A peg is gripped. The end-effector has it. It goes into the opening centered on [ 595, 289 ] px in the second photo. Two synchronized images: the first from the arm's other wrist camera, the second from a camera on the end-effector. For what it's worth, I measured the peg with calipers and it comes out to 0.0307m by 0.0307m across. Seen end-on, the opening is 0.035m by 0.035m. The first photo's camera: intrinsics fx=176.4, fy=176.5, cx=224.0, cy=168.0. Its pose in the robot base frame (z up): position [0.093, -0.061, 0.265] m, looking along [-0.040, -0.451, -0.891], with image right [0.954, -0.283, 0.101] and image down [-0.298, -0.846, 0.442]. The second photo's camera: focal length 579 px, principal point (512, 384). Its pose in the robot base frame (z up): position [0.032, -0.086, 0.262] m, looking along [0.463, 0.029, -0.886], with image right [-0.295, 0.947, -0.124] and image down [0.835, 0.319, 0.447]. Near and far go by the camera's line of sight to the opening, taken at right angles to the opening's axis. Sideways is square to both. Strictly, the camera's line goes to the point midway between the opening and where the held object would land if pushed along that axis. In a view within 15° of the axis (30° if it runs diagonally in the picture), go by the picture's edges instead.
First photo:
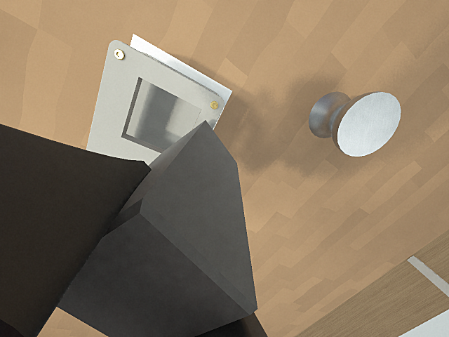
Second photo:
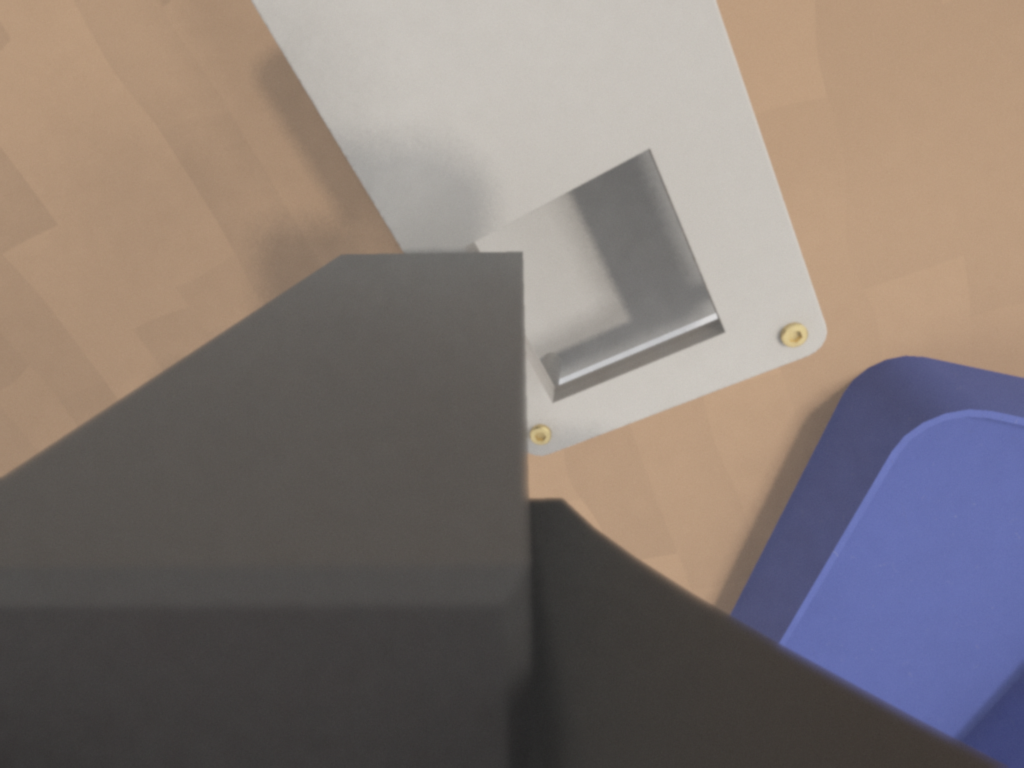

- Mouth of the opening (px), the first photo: (160, 123)
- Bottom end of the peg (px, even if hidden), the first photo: (201, 156)
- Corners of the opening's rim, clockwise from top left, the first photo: (138, 76), (201, 109), (178, 160), (121, 137)
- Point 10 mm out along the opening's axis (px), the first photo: (156, 127)
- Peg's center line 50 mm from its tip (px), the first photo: (181, 205)
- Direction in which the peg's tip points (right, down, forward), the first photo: [0.01, -0.39, 0.92]
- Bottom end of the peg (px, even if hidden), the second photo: (438, 337)
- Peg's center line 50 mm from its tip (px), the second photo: (374, 494)
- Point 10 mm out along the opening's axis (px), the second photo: (596, 308)
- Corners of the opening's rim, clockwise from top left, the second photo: (464, 246), (649, 148), (725, 332), (552, 403)
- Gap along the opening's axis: 6.8 mm
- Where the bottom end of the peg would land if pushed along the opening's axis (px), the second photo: (447, 323)
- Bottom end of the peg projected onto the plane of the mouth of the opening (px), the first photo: (201, 152)
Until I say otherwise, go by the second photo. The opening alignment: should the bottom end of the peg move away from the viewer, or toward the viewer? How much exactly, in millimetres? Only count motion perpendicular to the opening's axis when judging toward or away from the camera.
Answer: Toward, 15.8 mm
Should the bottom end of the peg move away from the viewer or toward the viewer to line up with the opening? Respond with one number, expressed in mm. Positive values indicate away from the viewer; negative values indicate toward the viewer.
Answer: -15.8
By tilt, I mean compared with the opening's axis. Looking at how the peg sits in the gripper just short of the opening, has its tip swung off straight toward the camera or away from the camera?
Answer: Its tip has swung 5° away from the camera.
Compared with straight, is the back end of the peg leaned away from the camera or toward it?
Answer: Toward the camera
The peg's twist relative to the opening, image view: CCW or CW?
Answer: CW
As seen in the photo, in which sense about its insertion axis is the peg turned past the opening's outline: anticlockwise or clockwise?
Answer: clockwise
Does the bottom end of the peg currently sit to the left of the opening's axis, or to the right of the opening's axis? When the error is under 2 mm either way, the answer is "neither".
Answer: Left
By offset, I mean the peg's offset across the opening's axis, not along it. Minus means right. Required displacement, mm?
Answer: -24.0 mm
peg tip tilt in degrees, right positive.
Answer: -5
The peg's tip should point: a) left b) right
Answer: b
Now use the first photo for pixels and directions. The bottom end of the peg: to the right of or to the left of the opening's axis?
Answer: Right
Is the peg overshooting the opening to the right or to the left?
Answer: right
